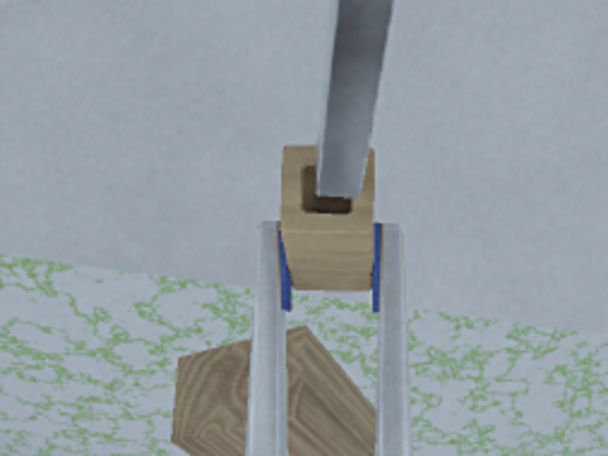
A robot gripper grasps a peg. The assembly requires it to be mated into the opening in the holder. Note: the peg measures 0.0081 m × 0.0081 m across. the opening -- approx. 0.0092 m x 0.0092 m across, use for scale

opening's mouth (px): (327, 188)
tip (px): (337, 178)
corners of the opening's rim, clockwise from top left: (303, 163), (353, 165), (352, 212), (301, 211)
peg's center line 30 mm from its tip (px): (358, 24)
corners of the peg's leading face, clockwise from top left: (314, 157), (359, 161), (360, 199), (315, 196)
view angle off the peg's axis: 41.3°
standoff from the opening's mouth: 3.0 mm
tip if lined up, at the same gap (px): (326, 178)
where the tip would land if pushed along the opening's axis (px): (338, 188)
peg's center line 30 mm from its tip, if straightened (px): (329, 47)
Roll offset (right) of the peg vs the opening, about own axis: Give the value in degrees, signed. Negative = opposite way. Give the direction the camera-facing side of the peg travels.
2.6
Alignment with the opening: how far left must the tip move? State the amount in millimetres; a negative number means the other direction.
1.9
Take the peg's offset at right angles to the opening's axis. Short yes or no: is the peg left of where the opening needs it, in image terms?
No
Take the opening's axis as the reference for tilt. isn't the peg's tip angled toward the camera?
yes
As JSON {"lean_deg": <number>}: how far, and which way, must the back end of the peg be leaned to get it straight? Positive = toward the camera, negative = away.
{"lean_deg": 7.1}
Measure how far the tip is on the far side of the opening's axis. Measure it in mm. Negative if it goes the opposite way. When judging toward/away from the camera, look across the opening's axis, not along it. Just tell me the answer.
-0.2
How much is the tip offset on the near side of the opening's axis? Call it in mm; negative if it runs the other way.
0.2
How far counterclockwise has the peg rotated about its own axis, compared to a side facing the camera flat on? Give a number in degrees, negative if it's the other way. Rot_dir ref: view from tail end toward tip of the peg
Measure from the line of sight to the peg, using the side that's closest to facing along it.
8.2
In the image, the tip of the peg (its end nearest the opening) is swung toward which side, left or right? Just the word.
left
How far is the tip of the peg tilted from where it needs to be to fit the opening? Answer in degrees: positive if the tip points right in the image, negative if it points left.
-8.5°
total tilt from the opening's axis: 11.1°
